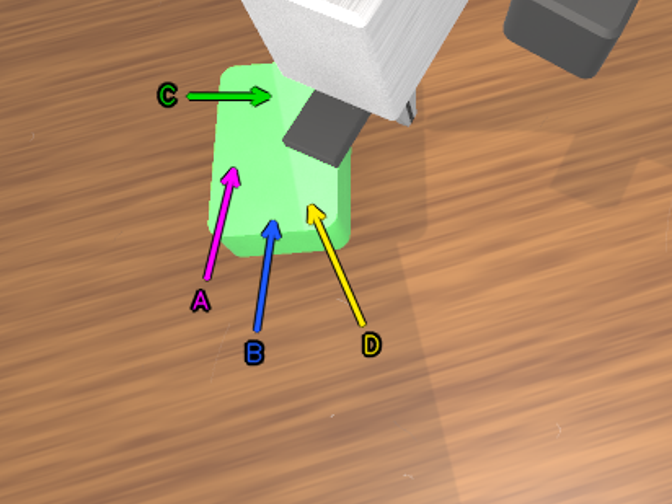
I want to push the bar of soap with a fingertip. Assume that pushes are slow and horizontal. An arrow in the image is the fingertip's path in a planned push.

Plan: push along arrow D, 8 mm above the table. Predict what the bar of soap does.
It slides along with almost no turn.
